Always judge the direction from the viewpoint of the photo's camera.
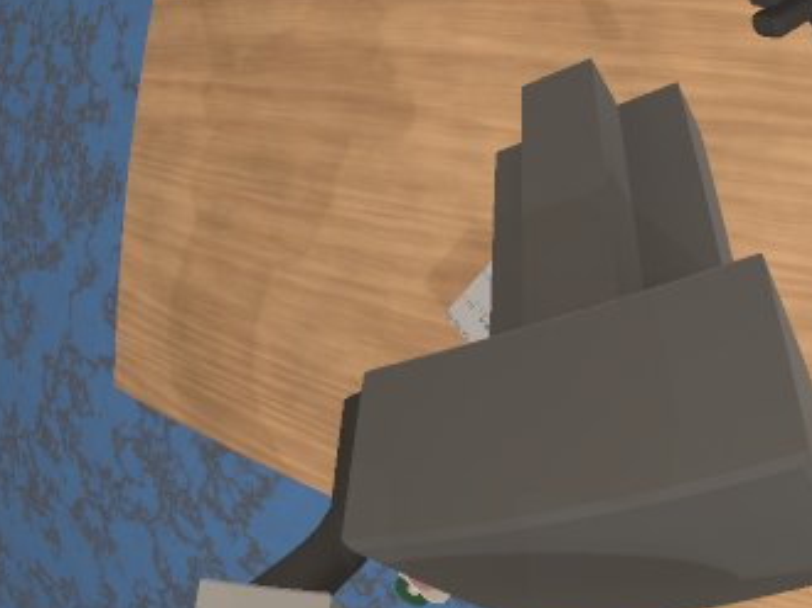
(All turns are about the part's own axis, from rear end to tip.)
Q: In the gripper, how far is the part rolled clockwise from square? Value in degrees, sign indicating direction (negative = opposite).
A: -28
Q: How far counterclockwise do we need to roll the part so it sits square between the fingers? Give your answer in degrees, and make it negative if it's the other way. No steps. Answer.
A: -28
